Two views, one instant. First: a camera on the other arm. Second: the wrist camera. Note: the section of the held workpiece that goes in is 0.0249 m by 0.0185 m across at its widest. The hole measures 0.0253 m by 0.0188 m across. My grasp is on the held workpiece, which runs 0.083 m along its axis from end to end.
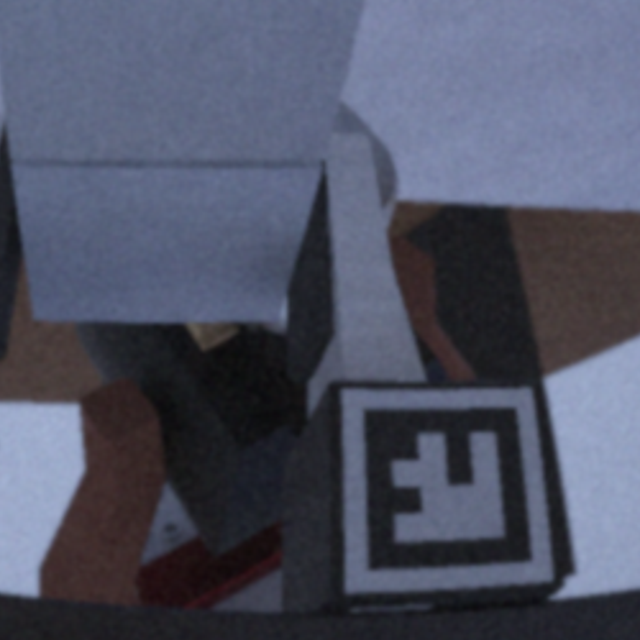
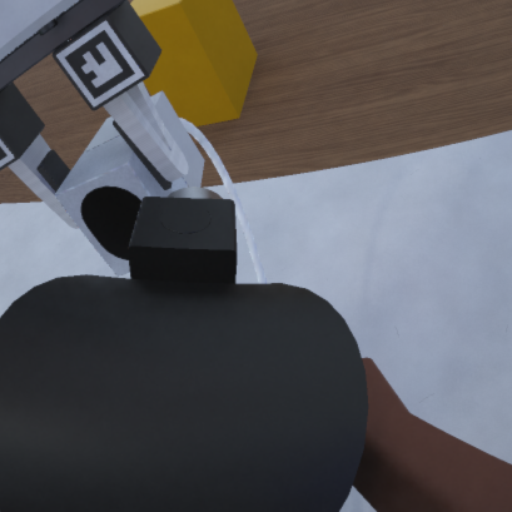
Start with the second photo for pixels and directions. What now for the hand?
Turn the held workpiece 29° anticlockwise, as seen from its back end. Shift the held workpiece 18.2 mm to the left and 6.9 mm further from the camera. Then guide it straight in.
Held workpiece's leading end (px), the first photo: (306, 150)
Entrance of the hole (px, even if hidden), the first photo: (154, 200)
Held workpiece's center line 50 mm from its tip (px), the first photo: (264, 344)
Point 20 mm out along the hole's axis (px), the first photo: (149, 293)
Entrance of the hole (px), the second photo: (121, 225)
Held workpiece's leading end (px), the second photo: (194, 225)
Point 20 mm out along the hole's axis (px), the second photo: (102, 275)
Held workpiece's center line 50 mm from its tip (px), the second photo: (180, 390)
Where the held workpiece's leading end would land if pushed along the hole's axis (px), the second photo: (195, 224)
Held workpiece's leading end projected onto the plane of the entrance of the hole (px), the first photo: (307, 147)
